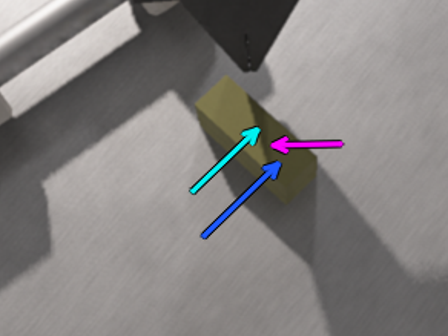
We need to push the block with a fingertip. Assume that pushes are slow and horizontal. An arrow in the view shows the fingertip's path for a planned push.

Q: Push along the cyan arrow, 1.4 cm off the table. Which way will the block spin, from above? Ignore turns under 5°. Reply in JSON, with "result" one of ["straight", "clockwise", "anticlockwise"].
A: {"result": "clockwise"}
